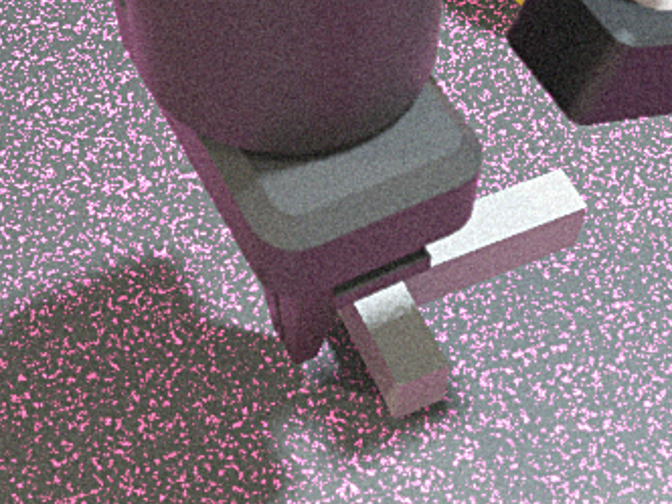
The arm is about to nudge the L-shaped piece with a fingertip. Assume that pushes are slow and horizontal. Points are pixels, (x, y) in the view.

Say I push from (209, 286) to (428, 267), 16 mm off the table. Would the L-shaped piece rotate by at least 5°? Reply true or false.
false
